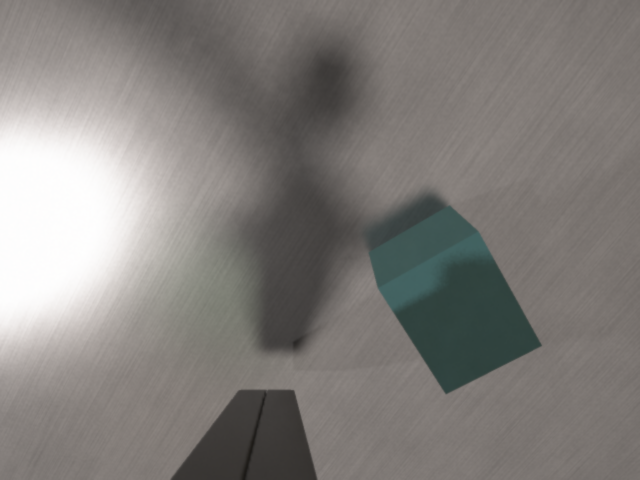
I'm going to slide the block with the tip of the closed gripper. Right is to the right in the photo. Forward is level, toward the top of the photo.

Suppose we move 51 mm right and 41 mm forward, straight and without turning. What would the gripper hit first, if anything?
The block

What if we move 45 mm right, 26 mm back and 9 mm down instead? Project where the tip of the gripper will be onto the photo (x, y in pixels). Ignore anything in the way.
(435, 463)
